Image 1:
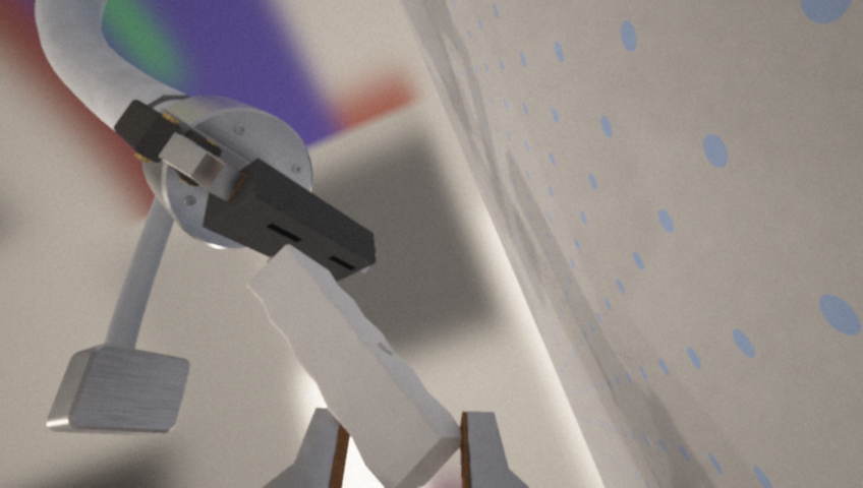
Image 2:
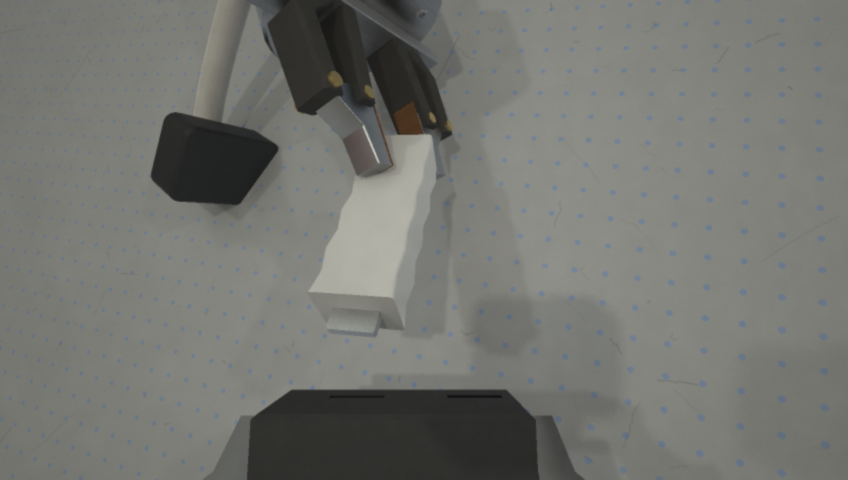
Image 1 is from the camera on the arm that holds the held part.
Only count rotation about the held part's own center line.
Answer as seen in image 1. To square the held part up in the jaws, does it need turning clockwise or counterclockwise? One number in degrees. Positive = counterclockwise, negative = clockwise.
-26.0
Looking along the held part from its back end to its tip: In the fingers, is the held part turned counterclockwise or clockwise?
counterclockwise
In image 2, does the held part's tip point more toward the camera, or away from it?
toward
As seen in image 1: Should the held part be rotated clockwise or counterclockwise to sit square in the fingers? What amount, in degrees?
26.0° clockwise
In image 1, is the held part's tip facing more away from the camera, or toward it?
away
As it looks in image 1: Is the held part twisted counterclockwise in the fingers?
yes
